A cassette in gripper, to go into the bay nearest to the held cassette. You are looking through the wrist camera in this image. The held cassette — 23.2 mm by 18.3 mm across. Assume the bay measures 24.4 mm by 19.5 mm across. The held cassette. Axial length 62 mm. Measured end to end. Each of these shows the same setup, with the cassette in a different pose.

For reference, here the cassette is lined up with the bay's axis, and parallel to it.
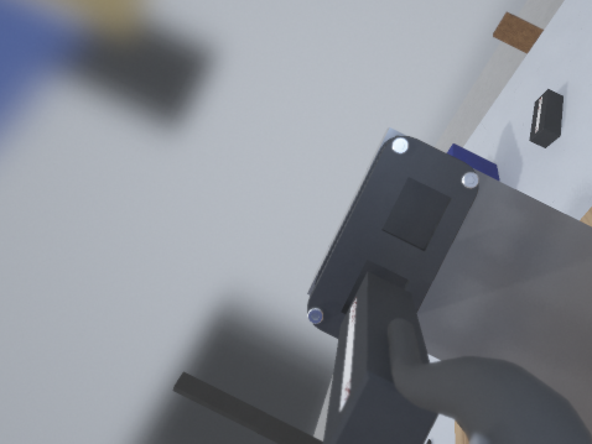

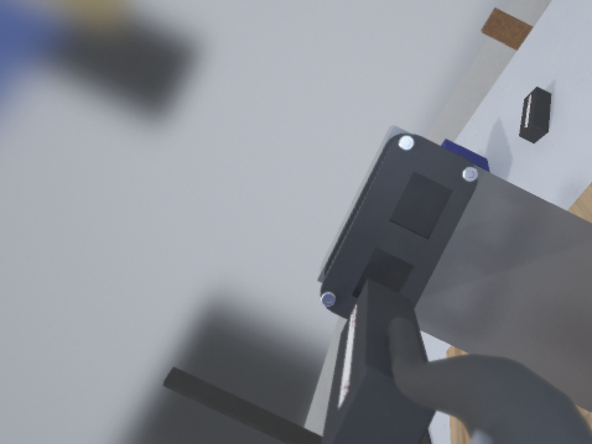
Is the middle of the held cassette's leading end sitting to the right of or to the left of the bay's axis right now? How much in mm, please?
Left, 4.8 mm
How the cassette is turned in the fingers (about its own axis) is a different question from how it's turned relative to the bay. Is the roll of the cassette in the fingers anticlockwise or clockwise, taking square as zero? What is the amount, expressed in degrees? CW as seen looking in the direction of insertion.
0 degrees
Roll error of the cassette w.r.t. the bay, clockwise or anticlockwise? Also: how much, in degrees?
0 degrees
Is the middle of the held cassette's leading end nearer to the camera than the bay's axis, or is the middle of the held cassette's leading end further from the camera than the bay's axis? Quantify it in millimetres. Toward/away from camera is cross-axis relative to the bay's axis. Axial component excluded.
Further, 2.7 mm
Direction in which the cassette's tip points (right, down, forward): [0.03, 0.03, 1.00]
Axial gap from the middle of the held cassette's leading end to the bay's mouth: 25.1 mm

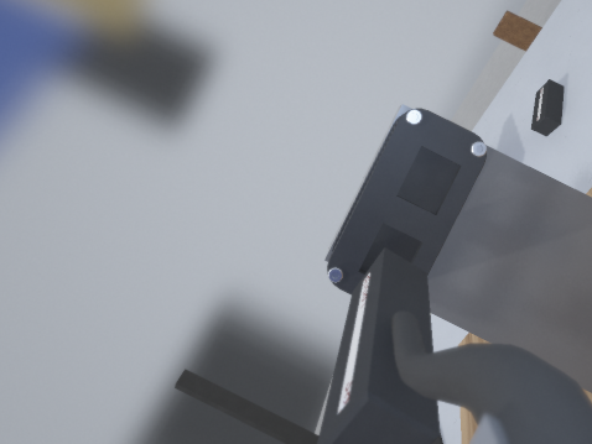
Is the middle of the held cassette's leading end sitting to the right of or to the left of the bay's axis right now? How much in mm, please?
Left, 2.1 mm
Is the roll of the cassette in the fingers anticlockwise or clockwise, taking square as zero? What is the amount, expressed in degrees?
Clockwise, 6 degrees
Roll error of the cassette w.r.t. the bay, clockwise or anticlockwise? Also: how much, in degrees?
Clockwise, 6 degrees
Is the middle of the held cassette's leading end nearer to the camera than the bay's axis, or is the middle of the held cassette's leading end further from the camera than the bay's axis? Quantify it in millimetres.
Further, 0.9 mm
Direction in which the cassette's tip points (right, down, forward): [0.12, -0.25, 0.96]
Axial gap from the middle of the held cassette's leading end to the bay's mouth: 24.8 mm

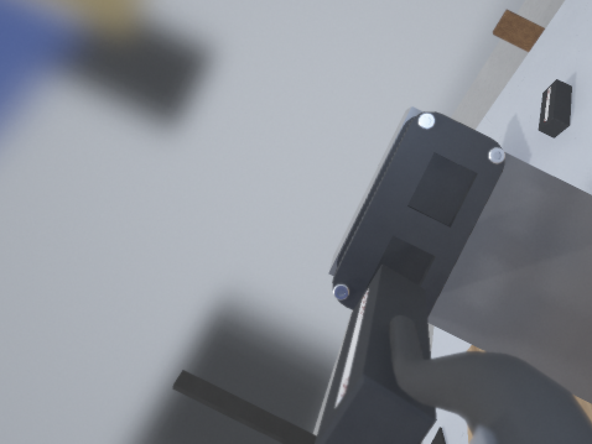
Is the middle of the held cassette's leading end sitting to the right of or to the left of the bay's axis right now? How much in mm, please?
Left, 6.9 mm
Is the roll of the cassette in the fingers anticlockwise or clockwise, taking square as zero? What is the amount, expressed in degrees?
Clockwise, 4 degrees
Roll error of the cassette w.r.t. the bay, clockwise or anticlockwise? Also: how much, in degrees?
Clockwise, 4 degrees
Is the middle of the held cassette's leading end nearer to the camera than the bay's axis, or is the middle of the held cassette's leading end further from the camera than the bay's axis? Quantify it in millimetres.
Further, 5.4 mm
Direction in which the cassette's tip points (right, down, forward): [0.13, -0.09, 0.99]
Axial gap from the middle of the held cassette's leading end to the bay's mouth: 11.3 mm

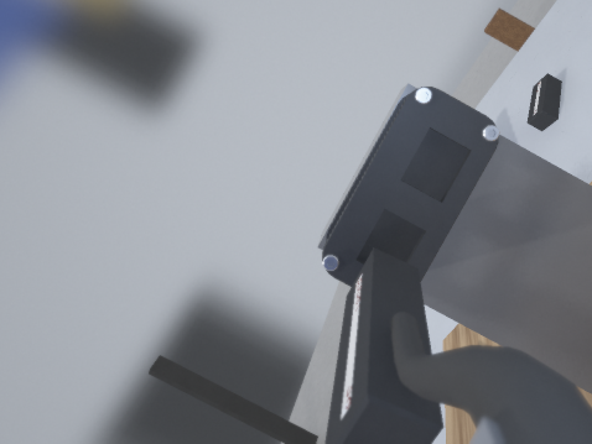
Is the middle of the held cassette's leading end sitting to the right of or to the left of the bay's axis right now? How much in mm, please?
Left, 6.7 mm
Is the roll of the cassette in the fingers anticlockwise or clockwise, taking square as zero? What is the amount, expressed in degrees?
0 degrees
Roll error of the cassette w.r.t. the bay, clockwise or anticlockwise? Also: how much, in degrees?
Anticlockwise, 3 degrees
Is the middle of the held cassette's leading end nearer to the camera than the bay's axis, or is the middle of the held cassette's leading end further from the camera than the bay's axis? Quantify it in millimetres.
Further, 8.0 mm
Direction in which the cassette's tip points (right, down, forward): [0.06, -0.25, 0.97]
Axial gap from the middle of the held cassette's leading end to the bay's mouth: 13.1 mm

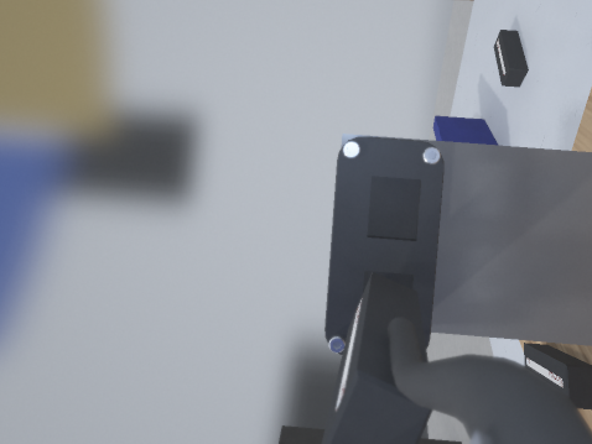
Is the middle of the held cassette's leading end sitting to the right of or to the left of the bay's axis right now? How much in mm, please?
Left, 1.6 mm
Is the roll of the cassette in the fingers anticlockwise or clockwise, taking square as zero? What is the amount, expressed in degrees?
Anticlockwise, 4 degrees
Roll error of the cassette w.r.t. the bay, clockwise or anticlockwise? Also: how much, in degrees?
Clockwise, 18 degrees
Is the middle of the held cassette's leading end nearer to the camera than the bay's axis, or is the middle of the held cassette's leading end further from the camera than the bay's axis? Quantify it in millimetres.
Nearer, 0.9 mm
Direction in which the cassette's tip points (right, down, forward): [0.09, -0.02, 1.00]
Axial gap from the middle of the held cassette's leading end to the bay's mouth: 6.3 mm

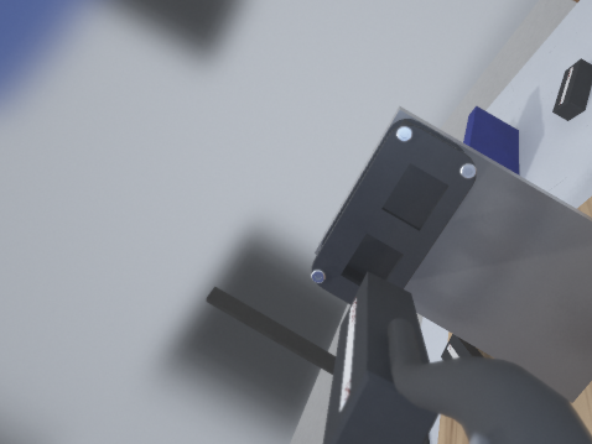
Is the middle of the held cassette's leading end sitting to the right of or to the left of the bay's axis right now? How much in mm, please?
Right, 3.8 mm
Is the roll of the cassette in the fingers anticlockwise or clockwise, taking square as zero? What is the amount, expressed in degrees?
0 degrees
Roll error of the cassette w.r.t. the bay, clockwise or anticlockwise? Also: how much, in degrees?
Anticlockwise, 4 degrees
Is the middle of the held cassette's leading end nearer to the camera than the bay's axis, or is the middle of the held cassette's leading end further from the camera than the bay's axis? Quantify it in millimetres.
Further, 1.7 mm
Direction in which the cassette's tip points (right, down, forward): [0.02, -0.03, 1.00]
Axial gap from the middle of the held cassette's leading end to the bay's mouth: 29.9 mm

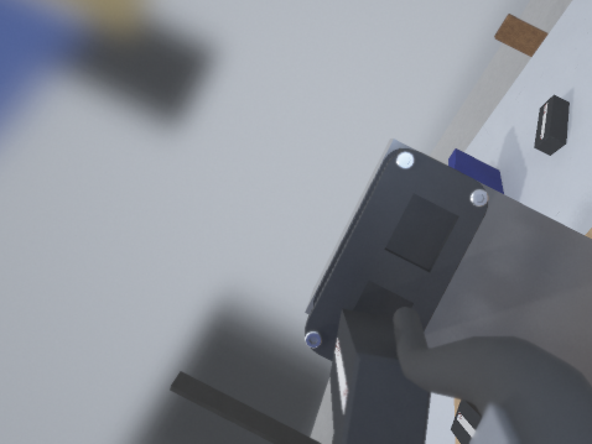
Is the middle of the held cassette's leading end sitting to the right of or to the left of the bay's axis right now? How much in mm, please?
Left, 6.5 mm
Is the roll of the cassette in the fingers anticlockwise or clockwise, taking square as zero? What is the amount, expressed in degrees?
Anticlockwise, 15 degrees
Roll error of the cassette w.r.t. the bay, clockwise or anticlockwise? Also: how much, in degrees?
Anticlockwise, 16 degrees
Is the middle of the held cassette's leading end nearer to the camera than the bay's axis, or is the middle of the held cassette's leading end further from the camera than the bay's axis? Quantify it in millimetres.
Further, 8.0 mm
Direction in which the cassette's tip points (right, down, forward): [-0.10, 0.25, 0.96]
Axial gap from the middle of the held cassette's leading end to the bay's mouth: 3.8 mm
